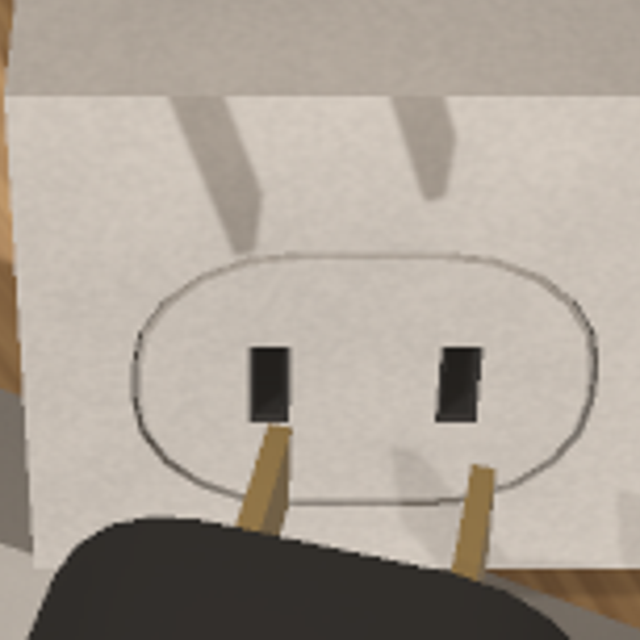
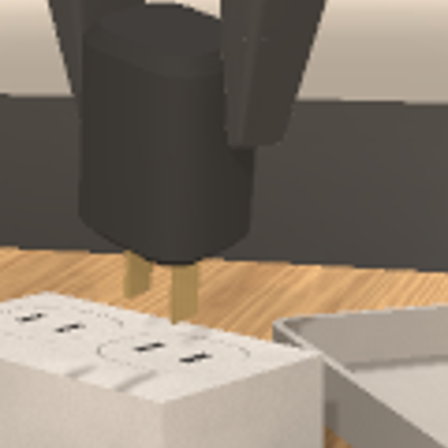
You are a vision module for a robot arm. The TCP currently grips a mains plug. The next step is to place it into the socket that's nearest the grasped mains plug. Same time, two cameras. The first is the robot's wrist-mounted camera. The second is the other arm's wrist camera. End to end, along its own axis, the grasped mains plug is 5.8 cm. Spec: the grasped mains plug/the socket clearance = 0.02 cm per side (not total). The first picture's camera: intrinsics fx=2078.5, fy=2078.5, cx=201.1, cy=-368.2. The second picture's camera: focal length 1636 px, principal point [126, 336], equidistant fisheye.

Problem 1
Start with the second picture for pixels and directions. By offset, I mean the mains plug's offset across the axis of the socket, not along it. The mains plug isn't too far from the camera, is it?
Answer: No, it isn't.

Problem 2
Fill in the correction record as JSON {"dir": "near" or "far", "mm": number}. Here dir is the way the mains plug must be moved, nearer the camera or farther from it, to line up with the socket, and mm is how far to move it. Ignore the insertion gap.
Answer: {"dir": "far", "mm": 2.1}

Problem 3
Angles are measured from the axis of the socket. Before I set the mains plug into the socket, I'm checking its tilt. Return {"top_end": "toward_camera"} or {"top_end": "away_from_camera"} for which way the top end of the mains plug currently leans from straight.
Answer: {"top_end": "toward_camera"}

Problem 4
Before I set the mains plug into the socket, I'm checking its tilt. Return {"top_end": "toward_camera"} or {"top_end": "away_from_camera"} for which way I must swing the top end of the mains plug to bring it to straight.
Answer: {"top_end": "away_from_camera"}

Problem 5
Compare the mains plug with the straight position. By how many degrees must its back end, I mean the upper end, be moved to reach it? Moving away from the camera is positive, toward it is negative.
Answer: +17°

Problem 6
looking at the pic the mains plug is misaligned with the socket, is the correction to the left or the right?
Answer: to the right

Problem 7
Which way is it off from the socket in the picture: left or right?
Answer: Left

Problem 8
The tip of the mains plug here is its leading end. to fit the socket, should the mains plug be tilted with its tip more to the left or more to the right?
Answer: right
